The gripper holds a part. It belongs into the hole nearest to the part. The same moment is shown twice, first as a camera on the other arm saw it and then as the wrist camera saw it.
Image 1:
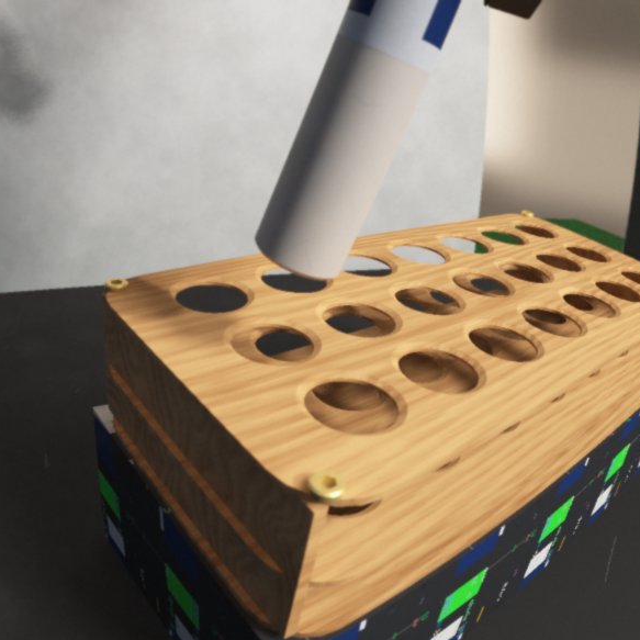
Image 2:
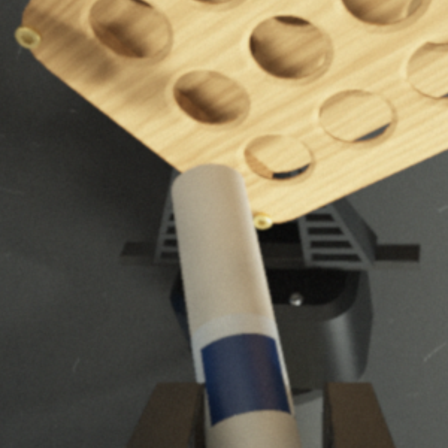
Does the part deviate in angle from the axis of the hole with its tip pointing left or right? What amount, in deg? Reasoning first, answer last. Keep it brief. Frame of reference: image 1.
Tip at (295, 258)
50 mm back along its center line: (394, 27)
If it were straight, that would be at (316, 6)
The difference has a component of 80.0 px right
At about 5.47 px/mm, that's 80.0 / 5.47 = 14.6 mm
Its rear end leans asin(14.6 / 50) = 17° that way, so its tip points left
So: Left, 17°
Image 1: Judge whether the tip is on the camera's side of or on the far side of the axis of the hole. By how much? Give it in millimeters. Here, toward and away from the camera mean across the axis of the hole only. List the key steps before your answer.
Image 1: tip at (295, 258), hole at (272, 339)
Image 2: tip at (207, 186), hole at (208, 100)
Let g be the gap along the axis, d the offset away from image 1's camera, and s the offset to the right in image 1
s ≈ 3.1 mm
In image 1 it looks 17.0 mm out along the axis: 0.88 g + 0.48 d - 0.01 s = 17.0
In image 2 it looks 20.8 mm out along the axis: 0.69 g - 0.69 d - 0.2 s = 20.8
Solving: g = 23.5 mm, d = -7.6 mm
So: Camera's side, 7.6 mm
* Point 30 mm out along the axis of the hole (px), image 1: (284, 215)
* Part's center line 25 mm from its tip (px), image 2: (221, 264)
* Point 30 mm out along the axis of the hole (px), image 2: (187, 185)
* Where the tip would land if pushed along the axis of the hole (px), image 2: (222, 121)
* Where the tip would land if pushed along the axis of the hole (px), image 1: (284, 357)
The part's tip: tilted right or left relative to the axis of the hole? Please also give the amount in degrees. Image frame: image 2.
Left, 17°
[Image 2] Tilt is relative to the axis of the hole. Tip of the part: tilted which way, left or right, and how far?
17° to the left
